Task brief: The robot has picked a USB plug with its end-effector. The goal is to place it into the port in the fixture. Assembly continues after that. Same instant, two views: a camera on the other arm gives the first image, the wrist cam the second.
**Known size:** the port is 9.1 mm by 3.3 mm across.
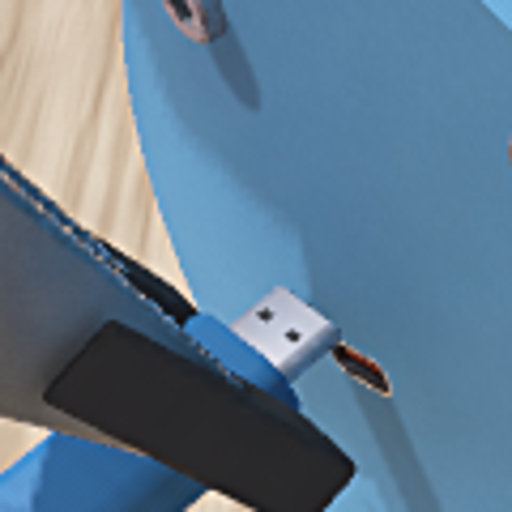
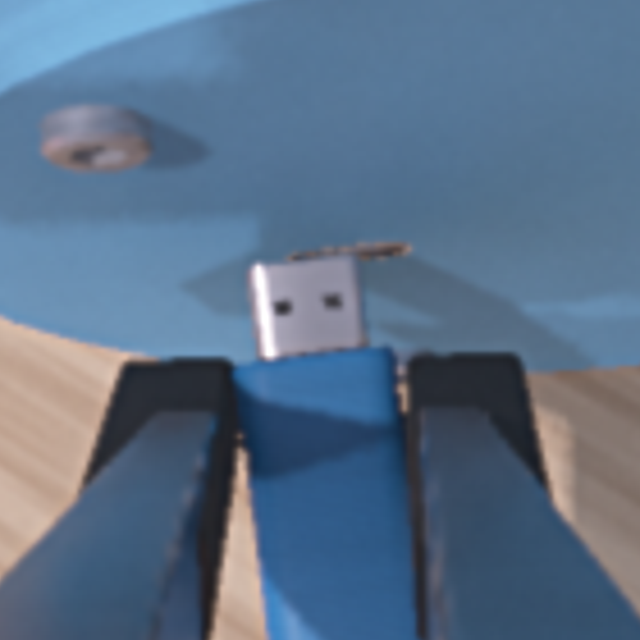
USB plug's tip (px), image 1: (311, 311)
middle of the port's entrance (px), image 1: (359, 366)
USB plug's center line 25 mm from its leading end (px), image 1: (95, 491)
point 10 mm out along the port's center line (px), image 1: (267, 416)
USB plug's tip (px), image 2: (302, 259)
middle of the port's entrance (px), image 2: (348, 253)
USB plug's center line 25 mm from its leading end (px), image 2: (344, 597)
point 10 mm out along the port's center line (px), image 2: (355, 382)
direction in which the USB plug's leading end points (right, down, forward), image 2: [-0.12, -0.99, -0.05]
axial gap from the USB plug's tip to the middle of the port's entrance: 0.0019 m
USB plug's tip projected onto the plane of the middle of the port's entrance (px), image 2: (300, 235)
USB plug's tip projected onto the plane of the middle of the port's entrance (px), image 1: (328, 302)
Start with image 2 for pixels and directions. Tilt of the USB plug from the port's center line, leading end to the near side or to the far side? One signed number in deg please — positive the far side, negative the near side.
-12.8
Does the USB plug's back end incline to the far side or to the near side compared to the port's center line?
far side
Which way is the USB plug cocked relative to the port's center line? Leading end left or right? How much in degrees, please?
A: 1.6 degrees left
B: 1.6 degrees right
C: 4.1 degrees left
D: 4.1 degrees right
C
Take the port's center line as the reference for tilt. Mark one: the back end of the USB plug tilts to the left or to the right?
right
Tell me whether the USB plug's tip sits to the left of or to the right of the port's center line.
left
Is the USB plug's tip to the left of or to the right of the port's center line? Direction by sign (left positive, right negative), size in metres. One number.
0.0034
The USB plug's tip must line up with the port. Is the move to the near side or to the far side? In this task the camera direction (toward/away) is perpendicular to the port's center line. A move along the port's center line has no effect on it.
far side
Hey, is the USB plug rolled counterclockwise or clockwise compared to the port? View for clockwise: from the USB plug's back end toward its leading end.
clockwise
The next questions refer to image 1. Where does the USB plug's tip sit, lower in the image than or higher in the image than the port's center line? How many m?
higher, 0.0062 m
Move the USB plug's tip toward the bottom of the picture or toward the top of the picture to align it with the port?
down
